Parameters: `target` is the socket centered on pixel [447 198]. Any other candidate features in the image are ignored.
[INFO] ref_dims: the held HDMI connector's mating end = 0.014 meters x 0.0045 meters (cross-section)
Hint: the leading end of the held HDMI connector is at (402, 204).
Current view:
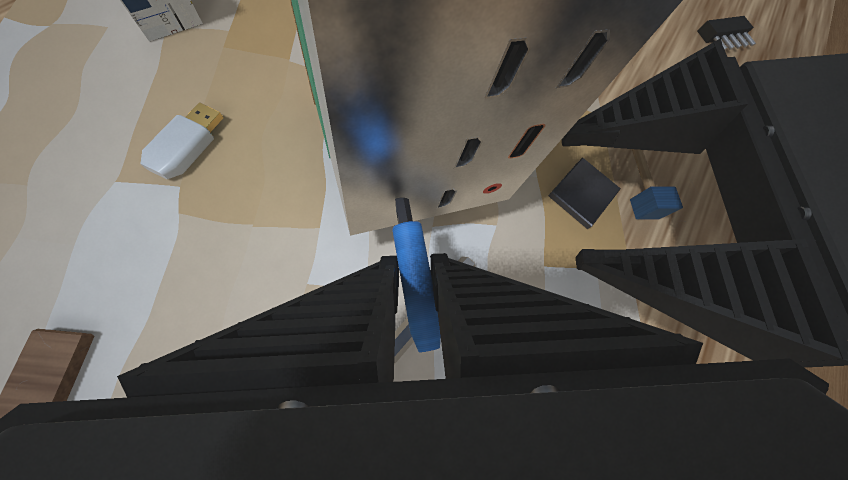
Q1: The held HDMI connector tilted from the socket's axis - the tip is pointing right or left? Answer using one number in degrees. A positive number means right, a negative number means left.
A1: 7
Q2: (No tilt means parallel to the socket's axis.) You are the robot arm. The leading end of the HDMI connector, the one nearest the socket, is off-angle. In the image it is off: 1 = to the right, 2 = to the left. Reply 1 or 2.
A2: 1
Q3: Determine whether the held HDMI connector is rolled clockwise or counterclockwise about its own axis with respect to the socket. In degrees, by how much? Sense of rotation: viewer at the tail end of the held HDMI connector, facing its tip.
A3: 7 deg counterclockwise
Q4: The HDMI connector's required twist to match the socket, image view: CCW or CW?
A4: CW
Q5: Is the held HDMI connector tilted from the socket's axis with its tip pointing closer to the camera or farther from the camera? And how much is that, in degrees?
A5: 4 deg closer
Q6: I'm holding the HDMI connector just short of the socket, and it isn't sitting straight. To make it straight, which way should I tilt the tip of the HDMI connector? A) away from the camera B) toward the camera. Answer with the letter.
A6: A
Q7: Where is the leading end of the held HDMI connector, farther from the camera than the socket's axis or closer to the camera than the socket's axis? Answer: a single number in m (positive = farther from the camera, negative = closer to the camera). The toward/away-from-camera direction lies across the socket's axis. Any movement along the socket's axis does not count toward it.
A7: -0.0166
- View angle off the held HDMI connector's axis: 71 deg
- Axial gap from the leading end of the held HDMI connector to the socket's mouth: 0.0033 m
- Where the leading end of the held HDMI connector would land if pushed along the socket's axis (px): (399, 195)
